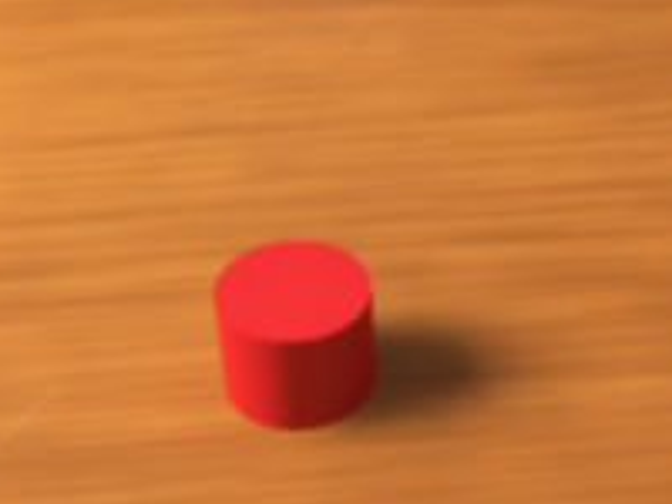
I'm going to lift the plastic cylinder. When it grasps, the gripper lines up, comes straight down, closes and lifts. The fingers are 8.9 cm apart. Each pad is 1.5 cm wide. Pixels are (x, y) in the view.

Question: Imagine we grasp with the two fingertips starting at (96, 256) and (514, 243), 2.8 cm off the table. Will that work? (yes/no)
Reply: no
